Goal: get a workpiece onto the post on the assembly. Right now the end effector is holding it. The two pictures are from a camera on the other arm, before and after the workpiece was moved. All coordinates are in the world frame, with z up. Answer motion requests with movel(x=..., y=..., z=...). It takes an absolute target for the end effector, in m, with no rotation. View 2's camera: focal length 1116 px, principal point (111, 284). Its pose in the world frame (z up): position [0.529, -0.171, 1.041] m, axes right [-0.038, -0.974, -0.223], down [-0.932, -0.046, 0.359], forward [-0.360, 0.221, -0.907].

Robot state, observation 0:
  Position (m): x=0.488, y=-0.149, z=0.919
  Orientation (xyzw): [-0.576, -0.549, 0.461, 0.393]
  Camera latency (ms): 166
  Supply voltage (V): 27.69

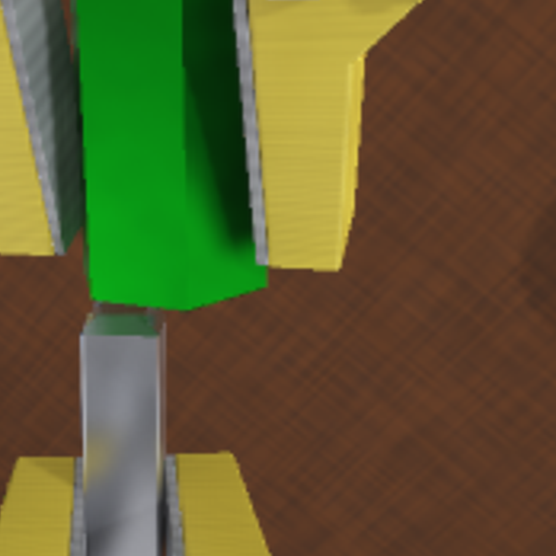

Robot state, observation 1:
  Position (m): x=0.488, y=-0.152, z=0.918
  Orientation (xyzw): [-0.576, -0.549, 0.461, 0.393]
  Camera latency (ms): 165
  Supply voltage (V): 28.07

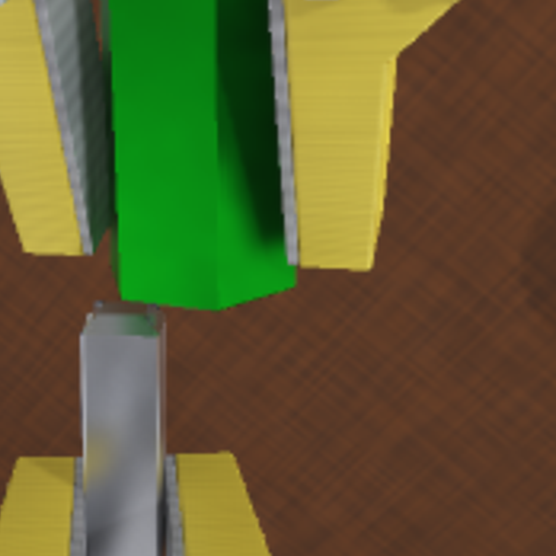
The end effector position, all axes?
x=0.488, y=-0.152, z=0.918
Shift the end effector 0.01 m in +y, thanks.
movel(x=0.488, y=-0.142, z=0.918)
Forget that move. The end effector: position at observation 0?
x=0.488, y=-0.149, z=0.919
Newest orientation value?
[-0.576, -0.549, 0.461, 0.393]
